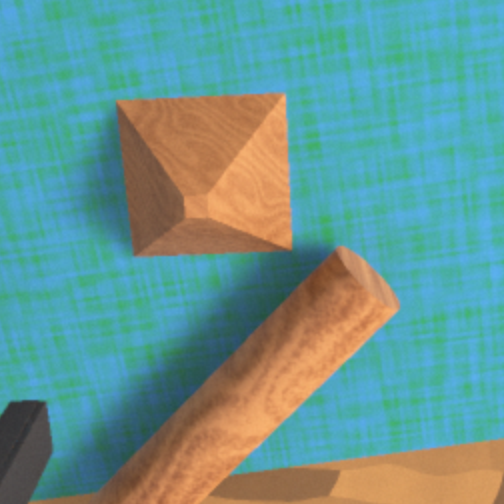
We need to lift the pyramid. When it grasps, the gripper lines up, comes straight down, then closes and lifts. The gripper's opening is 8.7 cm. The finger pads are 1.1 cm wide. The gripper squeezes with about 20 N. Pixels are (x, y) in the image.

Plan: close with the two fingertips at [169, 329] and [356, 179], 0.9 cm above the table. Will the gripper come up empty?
Yes.
